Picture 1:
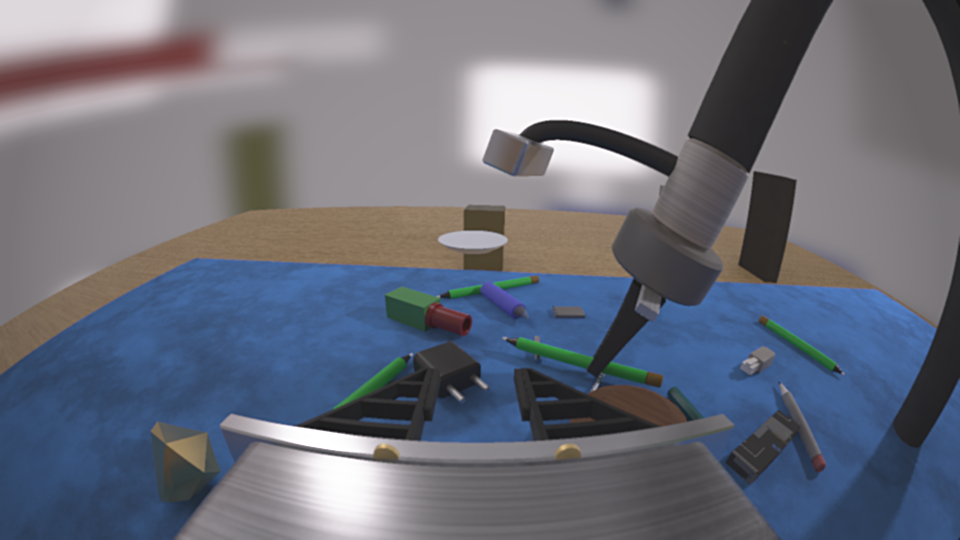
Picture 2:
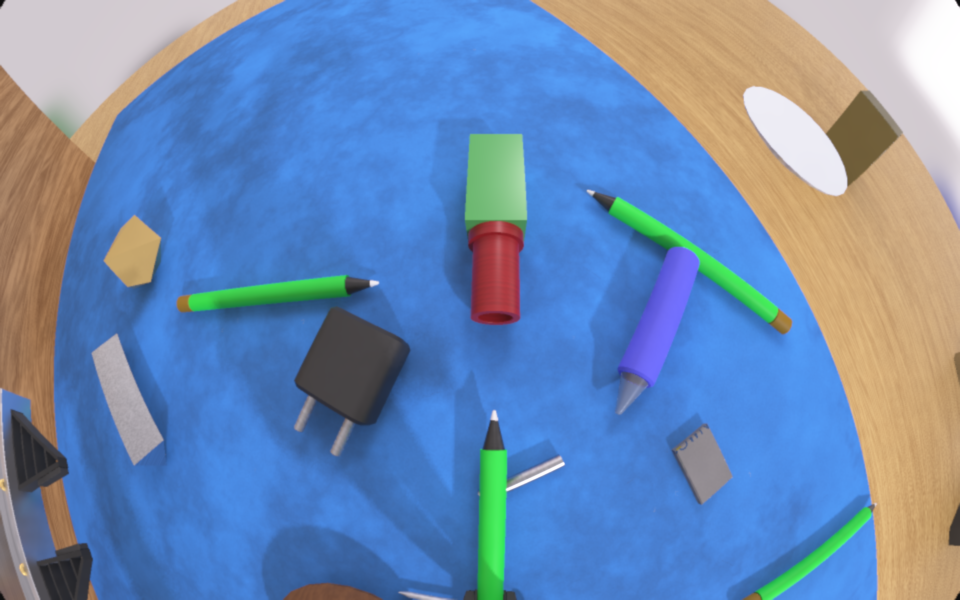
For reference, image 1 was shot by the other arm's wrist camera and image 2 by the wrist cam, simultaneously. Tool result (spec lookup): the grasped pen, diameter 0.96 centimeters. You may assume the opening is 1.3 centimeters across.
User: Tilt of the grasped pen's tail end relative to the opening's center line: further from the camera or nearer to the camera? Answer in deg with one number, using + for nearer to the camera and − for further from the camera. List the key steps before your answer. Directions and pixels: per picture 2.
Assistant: If it were straight, the grasped pen would be seen about 89° from end-on
It's seen about 89° from end-on
Its tail end leans 89 - 89 = 0°
Answer: 0

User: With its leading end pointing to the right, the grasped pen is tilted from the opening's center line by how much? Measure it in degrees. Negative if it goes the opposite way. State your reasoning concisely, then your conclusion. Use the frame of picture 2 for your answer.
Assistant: Leading end at (494, 410)
50 mm back along its center line: (491, 542)
If it were straight, that would be at (490, 542)
The difference has a component of 0.9 px to the right
At about 2.8 px/mm, that's 0.9 / 2.8 = 0.3 mm
Its tail end leans asin(0.3 / 50) = 0° that way
Answer: 0
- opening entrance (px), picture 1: (466, 325)
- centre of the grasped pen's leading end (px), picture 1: (502, 338)
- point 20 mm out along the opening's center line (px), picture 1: (487, 332)
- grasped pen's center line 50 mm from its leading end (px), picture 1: (561, 355)
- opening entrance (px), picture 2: (495, 318)
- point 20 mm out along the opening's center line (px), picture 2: (494, 371)
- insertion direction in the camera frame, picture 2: [0.02, -0.94, 0.33]
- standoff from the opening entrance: 34.1 mm
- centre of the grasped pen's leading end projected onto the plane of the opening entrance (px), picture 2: (495, 319)
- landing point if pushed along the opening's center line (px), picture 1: (466, 326)

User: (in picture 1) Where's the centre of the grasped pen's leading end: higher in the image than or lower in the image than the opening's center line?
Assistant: lower

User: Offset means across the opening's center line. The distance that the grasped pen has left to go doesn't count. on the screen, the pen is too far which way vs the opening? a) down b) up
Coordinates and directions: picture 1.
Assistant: a
